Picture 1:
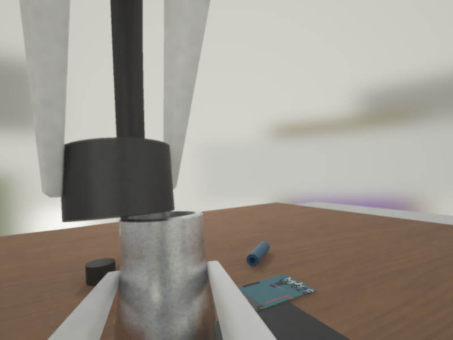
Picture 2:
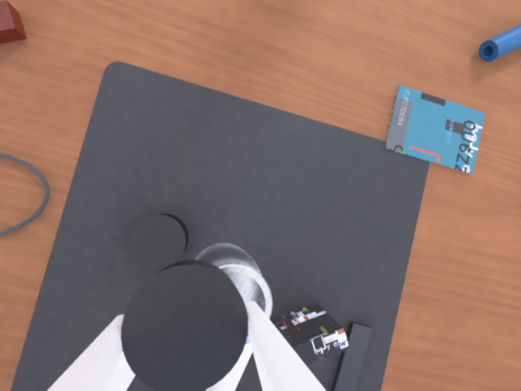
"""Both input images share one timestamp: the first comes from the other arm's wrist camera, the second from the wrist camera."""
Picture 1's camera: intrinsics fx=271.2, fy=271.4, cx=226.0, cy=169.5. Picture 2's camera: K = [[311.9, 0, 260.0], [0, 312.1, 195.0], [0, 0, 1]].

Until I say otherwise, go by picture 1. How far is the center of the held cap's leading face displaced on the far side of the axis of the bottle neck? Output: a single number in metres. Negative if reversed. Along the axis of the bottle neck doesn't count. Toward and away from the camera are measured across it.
-0.0071
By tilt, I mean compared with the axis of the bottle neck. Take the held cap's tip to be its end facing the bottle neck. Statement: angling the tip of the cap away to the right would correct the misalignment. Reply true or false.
false
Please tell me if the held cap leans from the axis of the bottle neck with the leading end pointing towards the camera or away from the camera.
Towards
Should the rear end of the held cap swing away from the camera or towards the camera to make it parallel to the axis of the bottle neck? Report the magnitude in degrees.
4° towards
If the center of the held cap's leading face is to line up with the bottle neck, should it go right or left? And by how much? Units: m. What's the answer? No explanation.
0.0157 m right
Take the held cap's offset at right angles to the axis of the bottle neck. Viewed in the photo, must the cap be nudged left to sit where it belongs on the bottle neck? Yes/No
No
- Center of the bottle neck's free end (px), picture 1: [162, 214]
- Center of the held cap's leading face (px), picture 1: [122, 215]
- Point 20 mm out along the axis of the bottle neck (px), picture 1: [160, 168]
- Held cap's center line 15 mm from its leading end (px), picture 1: [120, 177]
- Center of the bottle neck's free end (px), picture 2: [232, 306]
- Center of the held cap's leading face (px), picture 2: [190, 310]
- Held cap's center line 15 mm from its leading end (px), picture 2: [188, 319]
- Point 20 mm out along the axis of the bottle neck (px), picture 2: [237, 322]
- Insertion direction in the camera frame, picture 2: [-0.18, 0.07, 0.98]
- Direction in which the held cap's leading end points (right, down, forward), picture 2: [-0.18, 0.14, 0.98]
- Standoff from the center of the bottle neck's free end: 0.0015 m
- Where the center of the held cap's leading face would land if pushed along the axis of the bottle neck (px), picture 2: [190, 308]
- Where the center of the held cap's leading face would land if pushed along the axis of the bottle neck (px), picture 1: [122, 219]
